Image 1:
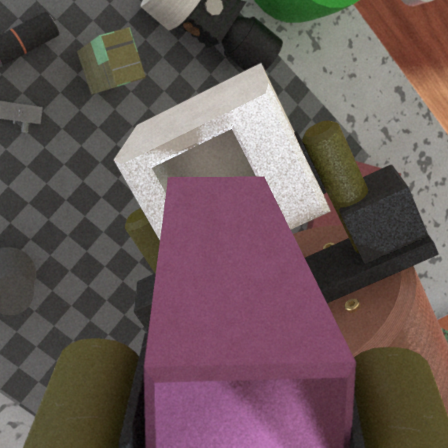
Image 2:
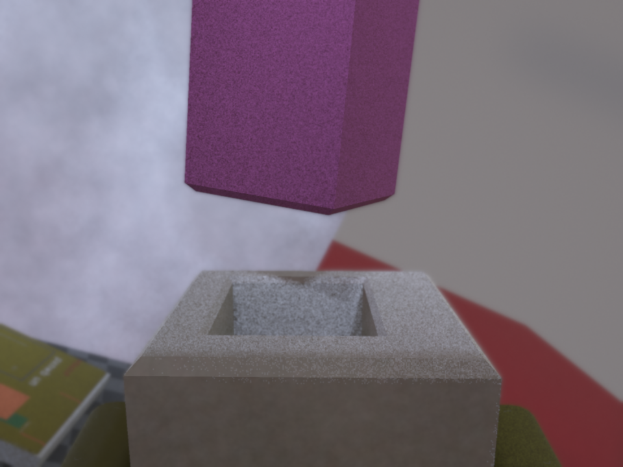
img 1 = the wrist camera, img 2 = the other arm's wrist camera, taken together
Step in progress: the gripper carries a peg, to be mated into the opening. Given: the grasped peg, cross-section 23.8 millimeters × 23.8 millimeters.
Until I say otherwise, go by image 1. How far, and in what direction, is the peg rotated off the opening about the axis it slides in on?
27.3 degrees clockwise
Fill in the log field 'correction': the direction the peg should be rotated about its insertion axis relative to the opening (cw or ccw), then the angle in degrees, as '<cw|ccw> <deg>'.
ccw 27.3
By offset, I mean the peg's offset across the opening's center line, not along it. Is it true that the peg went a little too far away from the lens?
Yes
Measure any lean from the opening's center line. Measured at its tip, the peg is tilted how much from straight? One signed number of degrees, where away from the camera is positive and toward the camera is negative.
+3.6°
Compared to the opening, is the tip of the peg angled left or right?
Left.
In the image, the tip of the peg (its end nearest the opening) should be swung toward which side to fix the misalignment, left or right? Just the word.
right
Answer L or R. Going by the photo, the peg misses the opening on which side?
R
